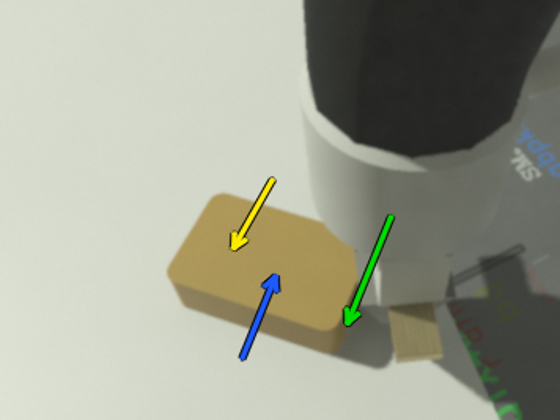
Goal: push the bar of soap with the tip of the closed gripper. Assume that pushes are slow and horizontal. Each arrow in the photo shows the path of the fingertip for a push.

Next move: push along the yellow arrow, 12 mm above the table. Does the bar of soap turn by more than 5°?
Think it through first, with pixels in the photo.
The push goes from (272, 179) to (233, 247).
In the photo, it goes mostly down.
The center of mass is at (273, 271).
The push's line passes left of the center of mass.
Pushing down, left of the center of mass, turns it counterclockwise.
Answer: Yes.
